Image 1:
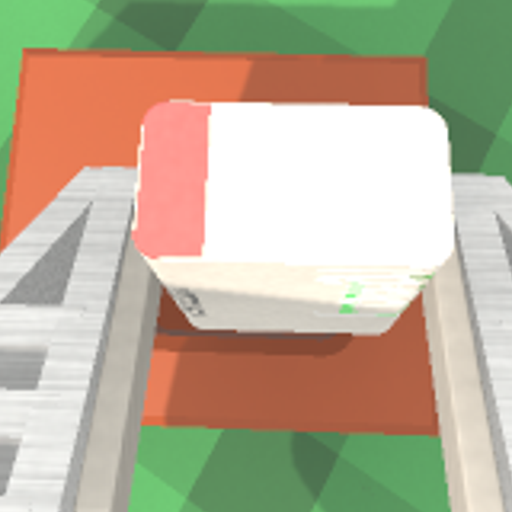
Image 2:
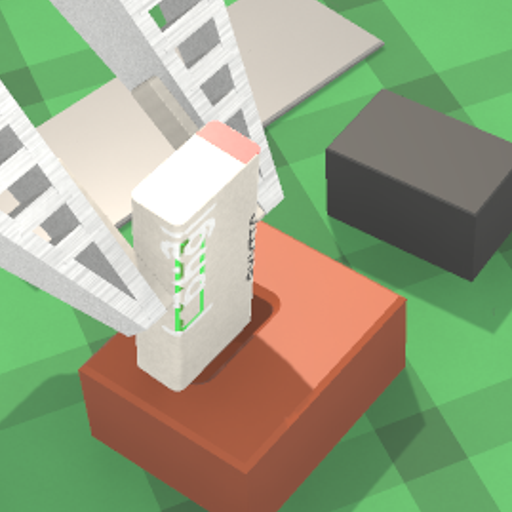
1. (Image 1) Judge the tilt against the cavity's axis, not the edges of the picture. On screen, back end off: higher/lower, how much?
Higher, 6.6°
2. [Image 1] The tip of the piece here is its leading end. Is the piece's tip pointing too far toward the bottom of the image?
Yes
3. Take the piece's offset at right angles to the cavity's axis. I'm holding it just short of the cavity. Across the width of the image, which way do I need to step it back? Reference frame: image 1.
To the left.
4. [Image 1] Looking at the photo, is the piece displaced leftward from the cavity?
No
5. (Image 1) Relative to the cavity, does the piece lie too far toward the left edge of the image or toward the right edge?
It lies too far toward the right edge.
